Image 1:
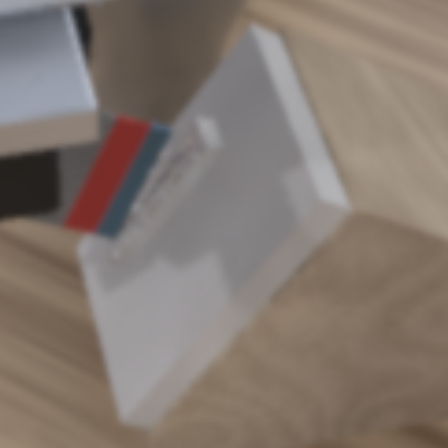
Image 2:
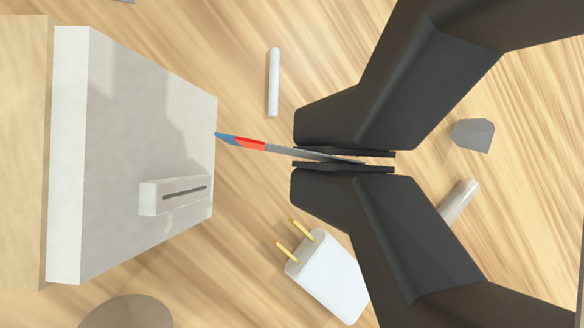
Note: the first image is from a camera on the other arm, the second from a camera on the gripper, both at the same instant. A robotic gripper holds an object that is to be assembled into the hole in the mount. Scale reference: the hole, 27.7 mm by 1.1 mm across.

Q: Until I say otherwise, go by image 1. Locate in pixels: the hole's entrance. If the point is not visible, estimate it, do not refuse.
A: (151, 191)
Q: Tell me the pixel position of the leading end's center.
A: (142, 186)
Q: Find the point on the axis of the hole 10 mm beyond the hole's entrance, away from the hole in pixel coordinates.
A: (107, 177)
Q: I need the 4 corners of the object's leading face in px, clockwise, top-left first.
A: (171, 131), (172, 133), (115, 237), (115, 234)
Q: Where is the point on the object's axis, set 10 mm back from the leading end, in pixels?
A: (88, 173)
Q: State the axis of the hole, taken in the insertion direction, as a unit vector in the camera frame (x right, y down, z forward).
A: [0.80, 0.21, 0.56]
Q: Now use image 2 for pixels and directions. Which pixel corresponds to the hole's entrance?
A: (189, 191)
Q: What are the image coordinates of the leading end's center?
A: (223, 139)
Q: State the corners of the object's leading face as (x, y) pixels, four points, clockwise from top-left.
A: (214, 132), (230, 142), (229, 144), (214, 135)
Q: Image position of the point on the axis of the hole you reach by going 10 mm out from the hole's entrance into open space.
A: (223, 194)
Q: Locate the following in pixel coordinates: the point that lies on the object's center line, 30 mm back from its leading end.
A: (344, 162)
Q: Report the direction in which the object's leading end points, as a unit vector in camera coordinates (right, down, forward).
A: [-0.98, -0.19, -0.09]
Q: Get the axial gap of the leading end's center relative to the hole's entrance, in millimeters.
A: 13 mm
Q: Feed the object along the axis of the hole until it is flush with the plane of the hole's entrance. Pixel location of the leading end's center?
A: (170, 136)
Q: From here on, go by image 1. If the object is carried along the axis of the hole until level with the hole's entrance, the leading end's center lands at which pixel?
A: (204, 205)
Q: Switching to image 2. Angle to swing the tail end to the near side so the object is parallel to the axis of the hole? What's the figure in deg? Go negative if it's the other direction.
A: 11.2
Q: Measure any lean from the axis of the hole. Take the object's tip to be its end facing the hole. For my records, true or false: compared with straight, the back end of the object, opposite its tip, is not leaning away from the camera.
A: False
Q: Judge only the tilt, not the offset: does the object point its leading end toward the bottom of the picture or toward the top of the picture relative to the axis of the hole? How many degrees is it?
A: up, 7.1 degrees
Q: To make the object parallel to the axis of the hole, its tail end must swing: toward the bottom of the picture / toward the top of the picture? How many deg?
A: up, 7.1 degrees
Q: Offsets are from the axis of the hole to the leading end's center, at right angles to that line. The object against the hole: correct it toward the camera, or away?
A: away
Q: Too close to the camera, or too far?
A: Too close.
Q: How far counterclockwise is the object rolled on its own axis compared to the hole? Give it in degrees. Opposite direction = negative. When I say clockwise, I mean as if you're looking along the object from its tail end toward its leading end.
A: -2.6
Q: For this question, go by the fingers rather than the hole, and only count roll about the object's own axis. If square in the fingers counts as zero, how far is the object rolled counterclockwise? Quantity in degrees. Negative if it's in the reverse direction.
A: -1.9
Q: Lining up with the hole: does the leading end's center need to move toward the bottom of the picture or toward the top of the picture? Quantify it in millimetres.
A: down, 14 mm
